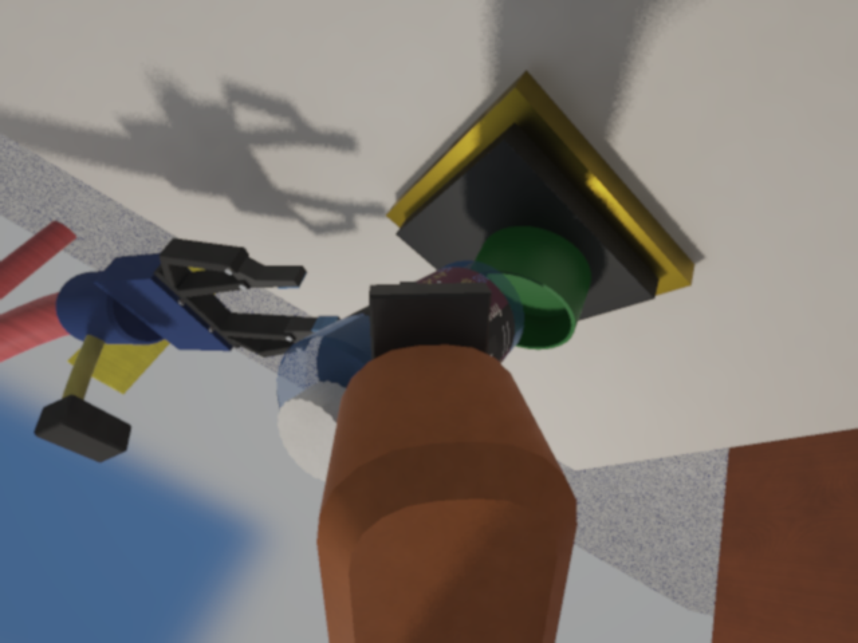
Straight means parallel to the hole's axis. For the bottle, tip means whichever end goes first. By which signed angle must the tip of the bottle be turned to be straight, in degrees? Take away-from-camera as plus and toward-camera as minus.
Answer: -30°
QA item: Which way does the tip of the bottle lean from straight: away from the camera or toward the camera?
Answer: The tip leans 30° away from the camera.
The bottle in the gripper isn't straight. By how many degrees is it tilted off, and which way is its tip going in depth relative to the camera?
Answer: 30°, tip away from the camera
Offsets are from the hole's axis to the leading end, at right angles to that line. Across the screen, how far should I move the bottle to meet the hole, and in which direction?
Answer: 21.5 mm to the right
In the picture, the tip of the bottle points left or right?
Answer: right
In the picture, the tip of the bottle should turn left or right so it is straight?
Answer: left
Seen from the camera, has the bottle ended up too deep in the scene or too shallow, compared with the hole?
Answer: Too shallow
